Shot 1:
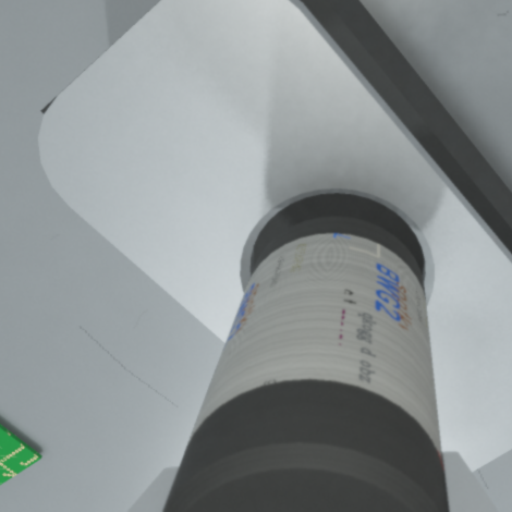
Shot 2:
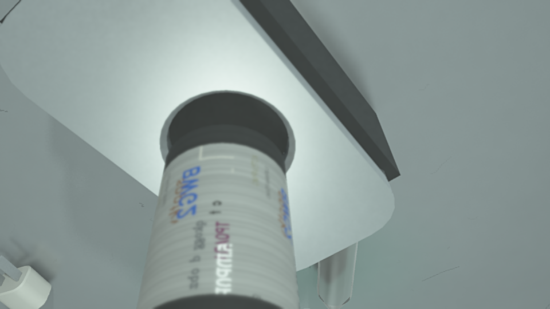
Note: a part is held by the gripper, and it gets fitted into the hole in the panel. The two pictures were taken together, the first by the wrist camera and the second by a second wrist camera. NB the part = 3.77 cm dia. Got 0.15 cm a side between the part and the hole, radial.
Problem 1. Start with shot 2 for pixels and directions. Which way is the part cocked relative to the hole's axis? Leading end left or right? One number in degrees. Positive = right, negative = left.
-1

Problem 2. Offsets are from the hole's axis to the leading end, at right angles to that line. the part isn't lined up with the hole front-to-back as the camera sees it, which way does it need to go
forward, toward the camera

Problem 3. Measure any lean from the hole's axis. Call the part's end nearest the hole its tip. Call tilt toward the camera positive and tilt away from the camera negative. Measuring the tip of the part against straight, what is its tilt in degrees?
+3°
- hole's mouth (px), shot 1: x=338, y=277
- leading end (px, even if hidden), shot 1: x=338, y=291
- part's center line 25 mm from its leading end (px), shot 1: x=329, y=358
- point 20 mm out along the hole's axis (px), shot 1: x=333, y=328
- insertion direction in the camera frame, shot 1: [-0.03, -0.45, 0.89]
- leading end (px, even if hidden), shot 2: x=225, y=167
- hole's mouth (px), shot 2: x=228, y=149
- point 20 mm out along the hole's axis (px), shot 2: x=225, y=189
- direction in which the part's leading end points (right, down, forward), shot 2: [-0.05, -0.66, 0.75]
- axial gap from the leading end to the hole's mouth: 8 mm
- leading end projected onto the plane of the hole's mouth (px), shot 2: x=226, y=152
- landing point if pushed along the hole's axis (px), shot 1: x=340, y=272

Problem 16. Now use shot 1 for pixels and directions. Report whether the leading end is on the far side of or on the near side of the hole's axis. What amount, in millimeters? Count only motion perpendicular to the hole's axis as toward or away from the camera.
1 mm to the near side
